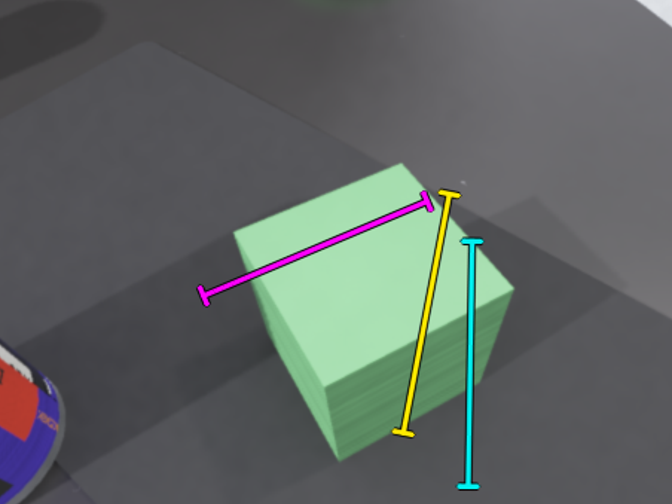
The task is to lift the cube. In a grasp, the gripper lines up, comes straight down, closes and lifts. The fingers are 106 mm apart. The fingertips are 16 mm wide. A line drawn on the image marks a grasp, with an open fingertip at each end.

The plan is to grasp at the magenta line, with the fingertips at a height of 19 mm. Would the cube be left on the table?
Yes
